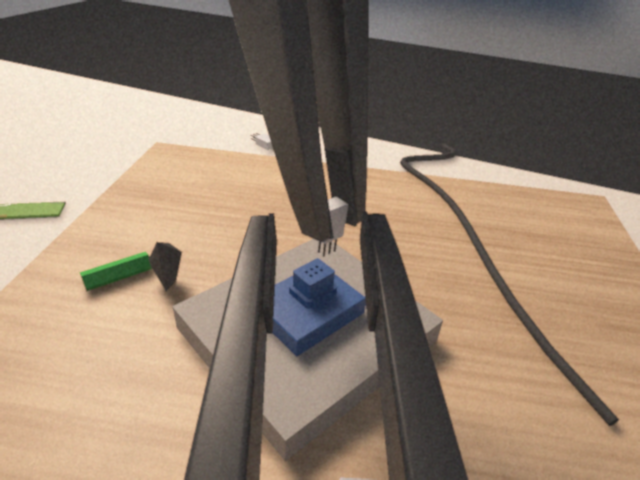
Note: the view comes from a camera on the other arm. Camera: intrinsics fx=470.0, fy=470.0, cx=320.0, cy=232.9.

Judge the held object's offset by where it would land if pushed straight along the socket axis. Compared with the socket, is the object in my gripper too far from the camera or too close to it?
It's too close to the camera.
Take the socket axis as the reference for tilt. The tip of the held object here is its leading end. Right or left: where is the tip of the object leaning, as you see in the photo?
left
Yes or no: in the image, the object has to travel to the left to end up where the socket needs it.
Yes
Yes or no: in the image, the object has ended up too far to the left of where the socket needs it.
No
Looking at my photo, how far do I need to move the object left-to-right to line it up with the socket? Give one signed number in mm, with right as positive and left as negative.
-6 mm
